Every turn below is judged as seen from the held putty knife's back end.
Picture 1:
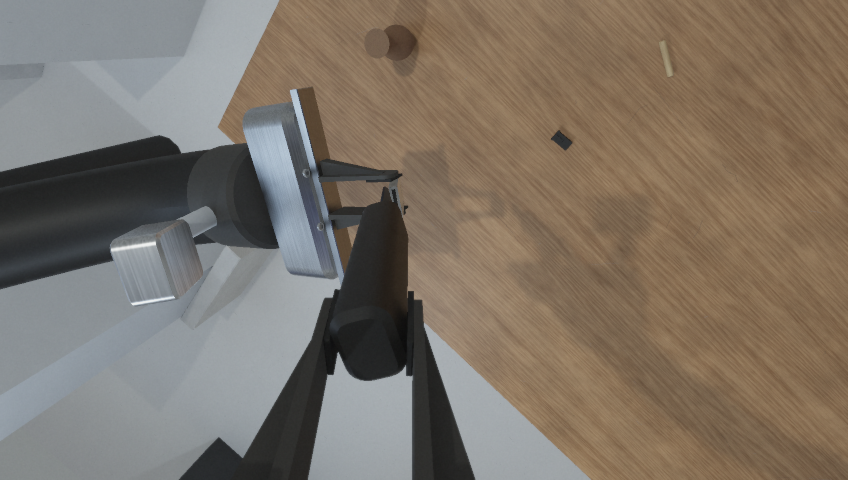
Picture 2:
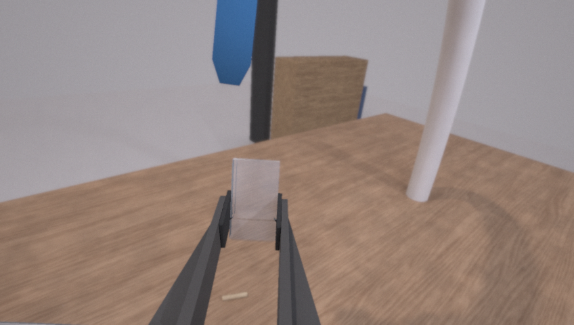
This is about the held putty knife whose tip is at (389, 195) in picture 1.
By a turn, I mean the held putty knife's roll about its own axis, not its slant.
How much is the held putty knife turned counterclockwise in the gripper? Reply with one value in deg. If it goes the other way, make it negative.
18
